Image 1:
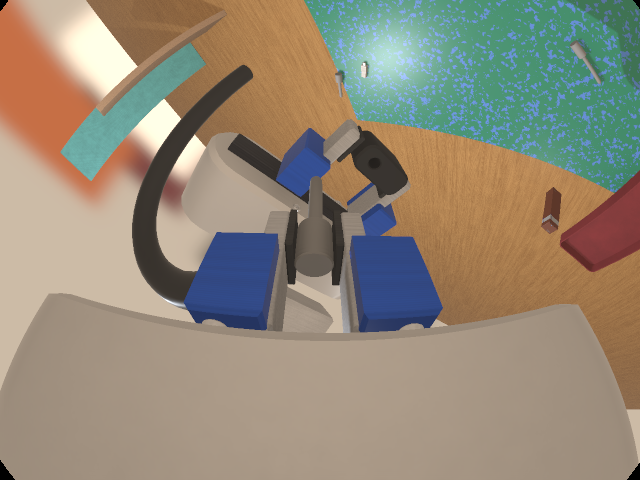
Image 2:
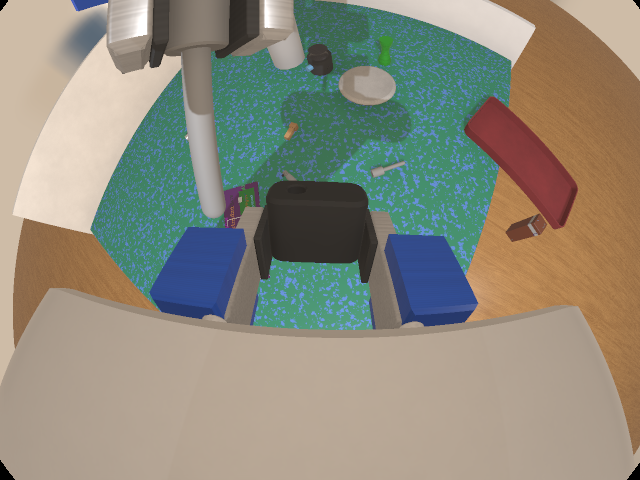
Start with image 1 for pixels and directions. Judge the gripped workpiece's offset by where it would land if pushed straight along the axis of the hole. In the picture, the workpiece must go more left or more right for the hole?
More right
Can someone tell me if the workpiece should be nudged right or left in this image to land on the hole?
It should be nudged right.
